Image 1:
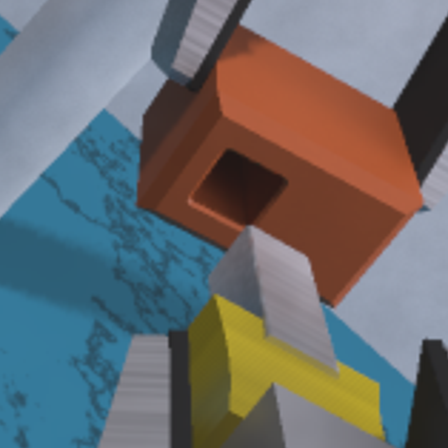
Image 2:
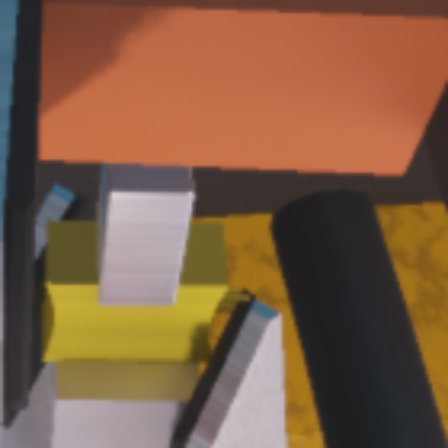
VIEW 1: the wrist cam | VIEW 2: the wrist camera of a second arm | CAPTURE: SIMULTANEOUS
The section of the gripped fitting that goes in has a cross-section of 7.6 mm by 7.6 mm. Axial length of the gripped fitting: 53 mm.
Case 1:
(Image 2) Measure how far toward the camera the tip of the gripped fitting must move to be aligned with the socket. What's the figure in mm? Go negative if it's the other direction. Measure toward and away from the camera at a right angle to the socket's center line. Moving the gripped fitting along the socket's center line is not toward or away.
-0.5
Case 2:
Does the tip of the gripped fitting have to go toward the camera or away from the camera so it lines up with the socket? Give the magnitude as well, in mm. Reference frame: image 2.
away, 0.5 mm
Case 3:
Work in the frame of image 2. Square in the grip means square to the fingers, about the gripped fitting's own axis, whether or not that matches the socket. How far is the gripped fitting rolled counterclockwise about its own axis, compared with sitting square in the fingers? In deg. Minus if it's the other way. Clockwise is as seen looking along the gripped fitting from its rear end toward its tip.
-30
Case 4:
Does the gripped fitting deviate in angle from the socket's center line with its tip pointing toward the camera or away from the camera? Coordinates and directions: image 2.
away
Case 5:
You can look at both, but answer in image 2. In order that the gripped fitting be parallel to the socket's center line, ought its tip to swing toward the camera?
yes
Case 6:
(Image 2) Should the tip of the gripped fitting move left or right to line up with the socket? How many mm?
left, 1.4 mm
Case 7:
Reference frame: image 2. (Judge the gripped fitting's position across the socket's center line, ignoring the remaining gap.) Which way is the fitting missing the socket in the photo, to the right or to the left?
It's missing it to the right.
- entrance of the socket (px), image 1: [237, 191]
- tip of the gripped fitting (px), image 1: [257, 266]
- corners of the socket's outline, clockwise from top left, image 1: [226, 149], [286, 181], [248, 231], [189, 201]
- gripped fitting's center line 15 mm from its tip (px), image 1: [273, 349]
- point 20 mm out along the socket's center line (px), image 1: [244, 297]
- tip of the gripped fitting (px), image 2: [149, 156]
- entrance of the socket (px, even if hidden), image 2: [144, 66]
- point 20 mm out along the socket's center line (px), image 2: [130, 173]
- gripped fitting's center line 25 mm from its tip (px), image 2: [131, 289]
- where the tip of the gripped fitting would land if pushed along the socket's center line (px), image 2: [161, 75]
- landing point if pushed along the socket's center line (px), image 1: [251, 192]
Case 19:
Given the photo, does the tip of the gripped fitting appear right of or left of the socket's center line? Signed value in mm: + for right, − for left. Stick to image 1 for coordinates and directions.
+1.5
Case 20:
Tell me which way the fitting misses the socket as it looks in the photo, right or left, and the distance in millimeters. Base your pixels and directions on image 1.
Right, 1.5 millimeters
